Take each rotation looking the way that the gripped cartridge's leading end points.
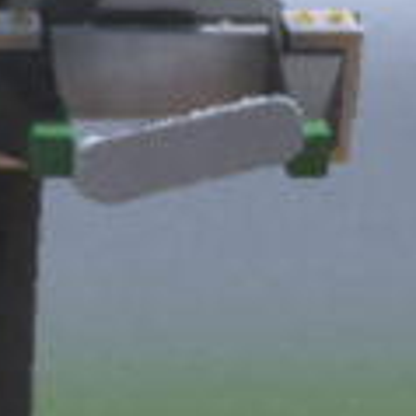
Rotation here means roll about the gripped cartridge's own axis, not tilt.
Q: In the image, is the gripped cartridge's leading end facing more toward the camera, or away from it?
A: toward
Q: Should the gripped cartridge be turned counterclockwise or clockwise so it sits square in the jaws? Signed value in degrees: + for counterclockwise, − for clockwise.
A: 13
